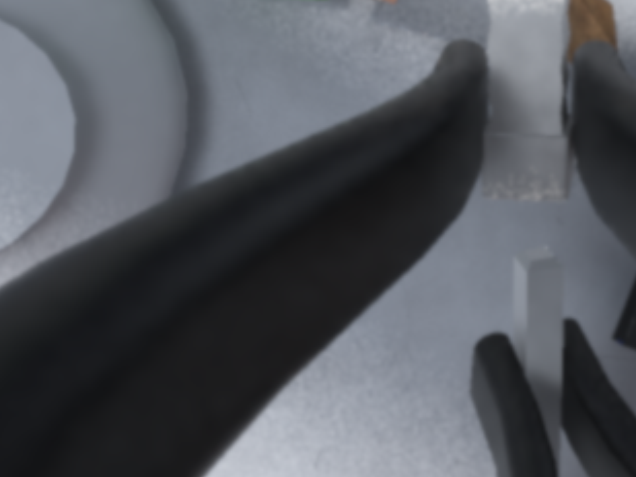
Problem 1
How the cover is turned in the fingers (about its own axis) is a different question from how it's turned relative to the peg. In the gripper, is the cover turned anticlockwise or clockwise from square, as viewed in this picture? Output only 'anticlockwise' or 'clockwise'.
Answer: clockwise
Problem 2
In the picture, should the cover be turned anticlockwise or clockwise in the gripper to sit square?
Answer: anticlockwise
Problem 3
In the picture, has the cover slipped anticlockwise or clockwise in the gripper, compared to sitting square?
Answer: clockwise
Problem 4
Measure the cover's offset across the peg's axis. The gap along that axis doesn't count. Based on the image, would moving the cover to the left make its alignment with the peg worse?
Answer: Yes
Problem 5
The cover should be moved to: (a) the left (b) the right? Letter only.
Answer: b
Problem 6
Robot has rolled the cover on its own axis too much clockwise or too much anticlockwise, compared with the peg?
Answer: clockwise
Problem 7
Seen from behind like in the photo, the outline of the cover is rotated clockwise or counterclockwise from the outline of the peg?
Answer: clockwise
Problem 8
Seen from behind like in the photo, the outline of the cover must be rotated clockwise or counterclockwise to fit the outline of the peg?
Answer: counterclockwise
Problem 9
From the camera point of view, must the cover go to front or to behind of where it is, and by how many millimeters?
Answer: To behind, 24.5 mm
